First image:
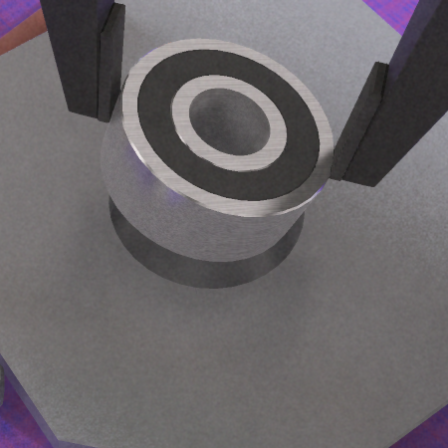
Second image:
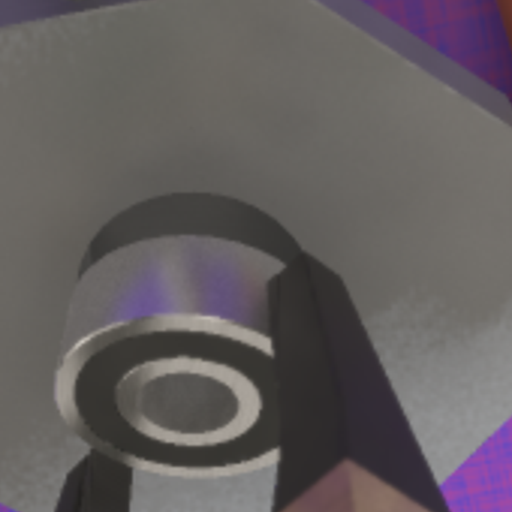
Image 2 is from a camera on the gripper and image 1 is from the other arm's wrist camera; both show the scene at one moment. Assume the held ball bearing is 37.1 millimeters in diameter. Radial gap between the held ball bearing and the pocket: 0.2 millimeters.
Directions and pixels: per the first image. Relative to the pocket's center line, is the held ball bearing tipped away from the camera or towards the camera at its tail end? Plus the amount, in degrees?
Away, 7 deg
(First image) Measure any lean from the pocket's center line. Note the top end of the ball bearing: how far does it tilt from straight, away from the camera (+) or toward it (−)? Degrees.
7°
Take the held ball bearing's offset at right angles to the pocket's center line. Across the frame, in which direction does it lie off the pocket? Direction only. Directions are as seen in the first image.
left
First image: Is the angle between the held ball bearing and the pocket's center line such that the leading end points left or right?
Left
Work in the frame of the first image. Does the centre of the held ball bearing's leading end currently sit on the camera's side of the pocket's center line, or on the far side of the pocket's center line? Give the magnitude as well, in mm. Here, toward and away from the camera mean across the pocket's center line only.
Camera's side, 1.1 mm
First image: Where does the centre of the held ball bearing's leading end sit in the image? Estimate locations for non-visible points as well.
(200, 172)
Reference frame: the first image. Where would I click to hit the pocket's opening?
(206, 200)
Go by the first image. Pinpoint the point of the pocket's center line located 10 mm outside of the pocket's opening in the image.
(213, 171)
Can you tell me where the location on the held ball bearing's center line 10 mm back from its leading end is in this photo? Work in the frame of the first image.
(220, 136)
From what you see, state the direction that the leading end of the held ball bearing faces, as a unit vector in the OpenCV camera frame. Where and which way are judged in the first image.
[-0.20, 0.46, 0.87]
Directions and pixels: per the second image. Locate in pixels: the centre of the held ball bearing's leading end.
(194, 323)
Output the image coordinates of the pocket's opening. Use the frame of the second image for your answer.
(195, 294)
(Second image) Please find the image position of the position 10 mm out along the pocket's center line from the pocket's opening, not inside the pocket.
(192, 334)
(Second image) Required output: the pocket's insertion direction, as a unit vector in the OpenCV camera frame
[0.03, -0.44, 0.90]
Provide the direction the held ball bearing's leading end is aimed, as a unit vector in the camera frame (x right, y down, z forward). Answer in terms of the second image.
[0.05, -0.63, 0.77]
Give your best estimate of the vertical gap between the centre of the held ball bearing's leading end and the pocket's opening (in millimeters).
10.5 mm
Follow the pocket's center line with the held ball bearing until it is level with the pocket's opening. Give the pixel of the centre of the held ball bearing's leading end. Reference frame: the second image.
(197, 282)
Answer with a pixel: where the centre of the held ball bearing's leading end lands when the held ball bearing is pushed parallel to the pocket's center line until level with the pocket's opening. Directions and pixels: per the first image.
(193, 203)
